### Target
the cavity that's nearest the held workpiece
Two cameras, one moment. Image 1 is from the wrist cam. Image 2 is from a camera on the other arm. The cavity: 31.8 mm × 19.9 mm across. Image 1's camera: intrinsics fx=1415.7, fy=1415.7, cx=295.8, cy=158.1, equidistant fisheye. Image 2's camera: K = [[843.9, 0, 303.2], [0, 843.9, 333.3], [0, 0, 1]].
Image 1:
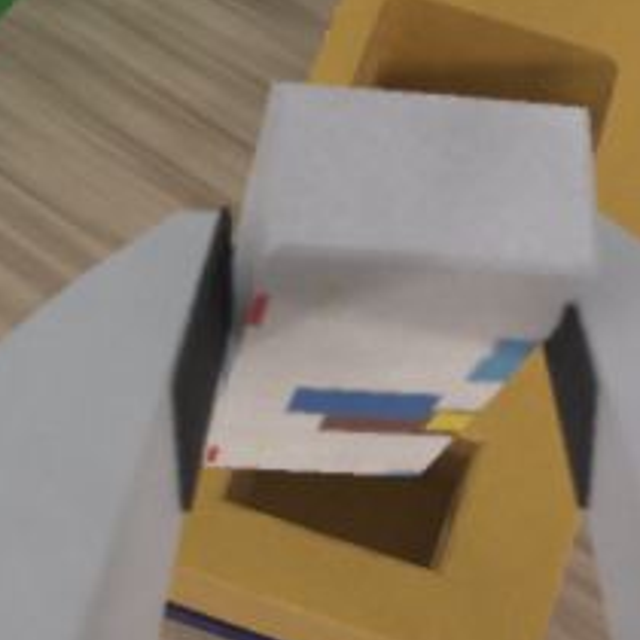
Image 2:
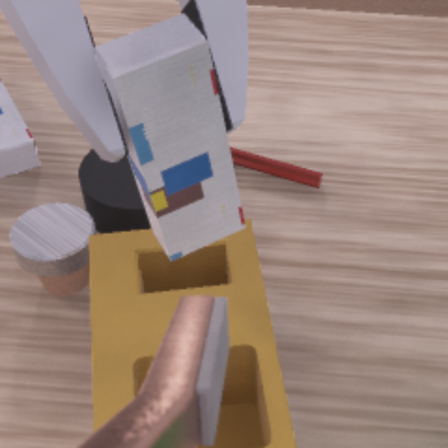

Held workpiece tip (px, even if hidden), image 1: [312, 413]
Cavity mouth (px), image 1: [352, 470]
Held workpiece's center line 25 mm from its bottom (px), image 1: [343, 355]
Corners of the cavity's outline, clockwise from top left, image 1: [270, 371], [480, 441], [438, 571], [221, 497]
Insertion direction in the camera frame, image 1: [-0.01, 0.45, 0.89]
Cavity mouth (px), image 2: [183, 266]
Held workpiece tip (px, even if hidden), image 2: [199, 231]
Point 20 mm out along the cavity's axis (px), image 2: [178, 225]
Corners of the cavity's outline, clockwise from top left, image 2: [137, 251], [225, 242], [231, 281], [140, 292]
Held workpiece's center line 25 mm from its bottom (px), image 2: [185, 176]
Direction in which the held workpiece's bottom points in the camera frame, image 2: [0.09, 0.60, 0.80]
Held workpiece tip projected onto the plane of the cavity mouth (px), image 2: [203, 266]
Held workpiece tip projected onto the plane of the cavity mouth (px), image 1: [309, 447]

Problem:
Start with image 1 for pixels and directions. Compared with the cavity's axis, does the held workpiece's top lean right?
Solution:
Yes

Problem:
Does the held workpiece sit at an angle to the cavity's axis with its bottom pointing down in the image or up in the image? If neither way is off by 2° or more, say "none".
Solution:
none

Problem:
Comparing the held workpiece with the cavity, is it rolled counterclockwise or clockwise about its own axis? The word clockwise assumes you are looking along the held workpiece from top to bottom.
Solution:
Counterclockwise

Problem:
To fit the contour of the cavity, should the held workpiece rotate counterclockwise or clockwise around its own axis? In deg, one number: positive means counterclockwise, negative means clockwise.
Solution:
-18

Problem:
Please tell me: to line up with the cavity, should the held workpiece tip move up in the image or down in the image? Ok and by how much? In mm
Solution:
3.3 mm down

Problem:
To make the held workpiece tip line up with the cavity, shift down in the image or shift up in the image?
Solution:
Down

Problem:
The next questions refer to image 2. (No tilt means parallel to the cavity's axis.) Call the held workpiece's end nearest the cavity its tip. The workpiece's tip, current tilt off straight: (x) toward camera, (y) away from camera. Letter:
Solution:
y

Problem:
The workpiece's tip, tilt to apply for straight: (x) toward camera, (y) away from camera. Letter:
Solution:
x
